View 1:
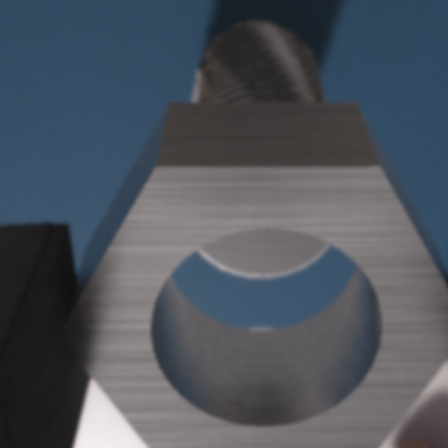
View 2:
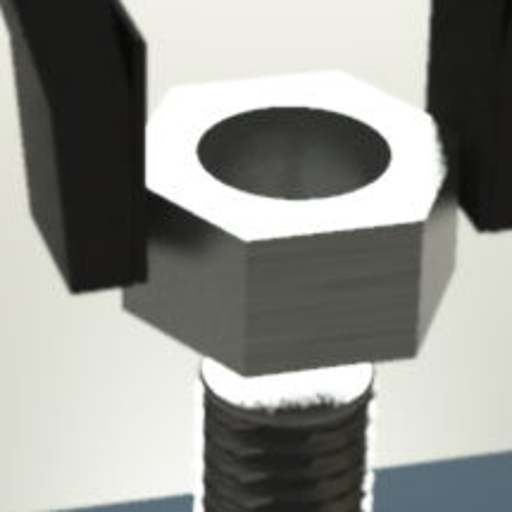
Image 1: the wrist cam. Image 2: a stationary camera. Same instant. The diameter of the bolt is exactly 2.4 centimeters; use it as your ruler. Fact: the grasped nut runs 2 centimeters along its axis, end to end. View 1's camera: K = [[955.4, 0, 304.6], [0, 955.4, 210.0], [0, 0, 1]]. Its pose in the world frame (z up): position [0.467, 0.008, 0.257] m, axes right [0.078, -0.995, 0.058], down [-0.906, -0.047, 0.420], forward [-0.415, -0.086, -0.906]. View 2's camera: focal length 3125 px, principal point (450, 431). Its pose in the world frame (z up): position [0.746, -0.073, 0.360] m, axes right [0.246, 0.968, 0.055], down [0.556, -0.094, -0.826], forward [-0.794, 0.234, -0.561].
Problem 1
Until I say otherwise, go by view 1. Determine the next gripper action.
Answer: It's lined up and straight, so slide it straight on.
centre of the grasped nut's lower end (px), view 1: (262, 246)
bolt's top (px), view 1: (262, 206)
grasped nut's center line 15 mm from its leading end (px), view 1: (266, 306)
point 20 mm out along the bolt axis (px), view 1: (266, 276)
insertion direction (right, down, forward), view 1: [-0.06, -0.42, 0.91]
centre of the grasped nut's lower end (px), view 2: (290, 290)
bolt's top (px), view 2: (287, 368)
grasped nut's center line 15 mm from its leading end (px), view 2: (293, 189)
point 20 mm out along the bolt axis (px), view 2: (291, 236)
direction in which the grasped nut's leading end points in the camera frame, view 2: [-0.05, 0.83, 0.56]
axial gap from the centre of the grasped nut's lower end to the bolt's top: 11.7 mm
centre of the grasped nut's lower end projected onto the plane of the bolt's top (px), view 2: (288, 367)
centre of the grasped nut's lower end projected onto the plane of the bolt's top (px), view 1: (261, 207)
